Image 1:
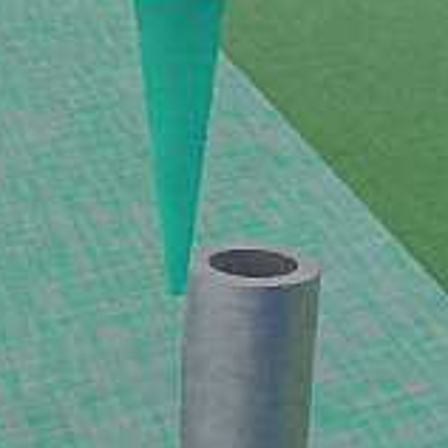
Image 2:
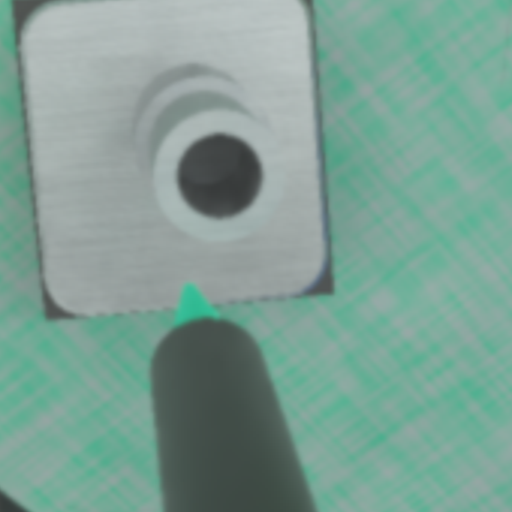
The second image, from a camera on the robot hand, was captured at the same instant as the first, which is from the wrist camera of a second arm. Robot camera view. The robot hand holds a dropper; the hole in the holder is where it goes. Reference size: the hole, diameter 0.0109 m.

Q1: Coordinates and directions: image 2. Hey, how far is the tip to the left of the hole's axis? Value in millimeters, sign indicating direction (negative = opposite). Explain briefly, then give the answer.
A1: Tip at (189, 289), hole at (219, 176)
Gap along the axis ≈ 0.2 mm
Pushed straight in, it lands at (189, 288)
Its miss has a component of 29.3 px to the left
Scale that way ≈ 7.99 px/mm
Offset = 29.3 / 7.99 = 3.7 mm
Answer: 3.7
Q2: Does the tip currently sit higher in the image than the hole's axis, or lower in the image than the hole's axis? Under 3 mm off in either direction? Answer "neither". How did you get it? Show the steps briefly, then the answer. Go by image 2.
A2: Tip at (189, 289), hole at (219, 176)
Gap along the axis ≈ 0.2 mm
Pushed straight in, it lands at (189, 288)
Its miss has a component of 112.7 px toward the bottom of the picture
Scale that way ≈ 7.88 px/mm
Offset = 112.7 / 7.88 = 14.3 mm
Answer: lower
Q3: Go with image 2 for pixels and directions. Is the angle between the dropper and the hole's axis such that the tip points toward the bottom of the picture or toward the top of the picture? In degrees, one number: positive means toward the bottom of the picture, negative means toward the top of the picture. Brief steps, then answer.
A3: Tip at (189, 289)
50 mm back along its center line: (221, 433)
If it were straight, that would be at (215, 404)
The difference has a component of 28.8 px toward the bottom of the picture
At about 10.54 px/mm, that's 28.8 / 10.54 = 2.7 mm
Its back end leans asin(2.7 / 50) = 3° that way, so its tip points toward the top of the picture
Answer: -3
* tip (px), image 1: (176, 293)
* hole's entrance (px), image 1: (253, 262)
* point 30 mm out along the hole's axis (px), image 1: (266, 1)
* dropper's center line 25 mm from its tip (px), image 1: (178, 58)
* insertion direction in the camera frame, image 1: [-0.07, 0.92, 0.38]
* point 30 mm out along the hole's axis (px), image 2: (239, 214)
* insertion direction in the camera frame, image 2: [0.00, -0.16, 0.99]
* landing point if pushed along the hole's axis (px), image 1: (176, 294)
